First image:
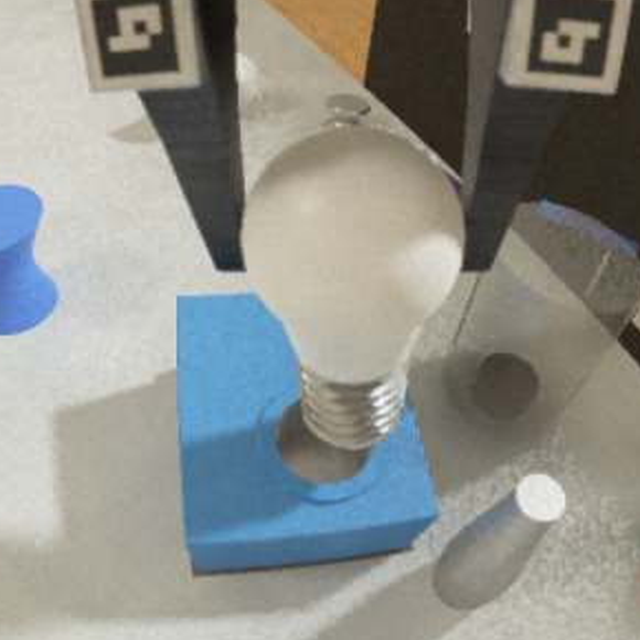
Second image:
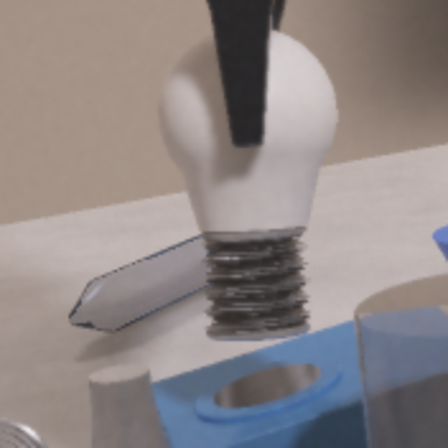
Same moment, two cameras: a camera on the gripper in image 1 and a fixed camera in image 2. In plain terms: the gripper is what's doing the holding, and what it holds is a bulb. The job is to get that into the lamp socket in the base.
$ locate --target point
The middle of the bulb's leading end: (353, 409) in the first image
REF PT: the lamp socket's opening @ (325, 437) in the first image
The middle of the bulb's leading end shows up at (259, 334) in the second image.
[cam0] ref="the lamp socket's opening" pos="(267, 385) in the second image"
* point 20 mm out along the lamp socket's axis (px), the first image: (334, 404)
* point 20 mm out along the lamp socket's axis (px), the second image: (247, 309)
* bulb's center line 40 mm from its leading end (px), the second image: (251, 169)
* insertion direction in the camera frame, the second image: [0.21, 0.96, 0.21]
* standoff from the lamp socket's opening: 15 mm
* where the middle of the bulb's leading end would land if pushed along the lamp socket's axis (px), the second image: (274, 390)
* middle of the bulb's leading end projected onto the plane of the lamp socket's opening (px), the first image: (344, 433)
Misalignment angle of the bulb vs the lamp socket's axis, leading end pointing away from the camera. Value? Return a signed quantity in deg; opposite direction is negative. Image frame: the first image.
-8.4
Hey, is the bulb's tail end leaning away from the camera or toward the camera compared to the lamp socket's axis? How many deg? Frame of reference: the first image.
away, 8.4 degrees
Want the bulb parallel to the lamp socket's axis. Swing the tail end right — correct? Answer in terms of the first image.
yes
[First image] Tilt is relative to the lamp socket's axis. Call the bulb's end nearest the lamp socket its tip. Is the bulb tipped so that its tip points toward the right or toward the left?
Its tip points toward the right.
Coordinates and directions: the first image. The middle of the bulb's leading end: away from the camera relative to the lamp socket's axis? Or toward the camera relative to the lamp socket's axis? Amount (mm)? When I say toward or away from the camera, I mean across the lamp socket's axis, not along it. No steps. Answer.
away, 3 mm
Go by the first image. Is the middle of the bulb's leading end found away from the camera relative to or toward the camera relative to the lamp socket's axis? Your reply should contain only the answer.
away
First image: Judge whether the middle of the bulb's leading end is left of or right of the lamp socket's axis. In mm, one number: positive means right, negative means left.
5
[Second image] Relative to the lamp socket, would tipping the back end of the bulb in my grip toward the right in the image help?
No
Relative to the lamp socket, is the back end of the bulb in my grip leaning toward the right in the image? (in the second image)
Yes
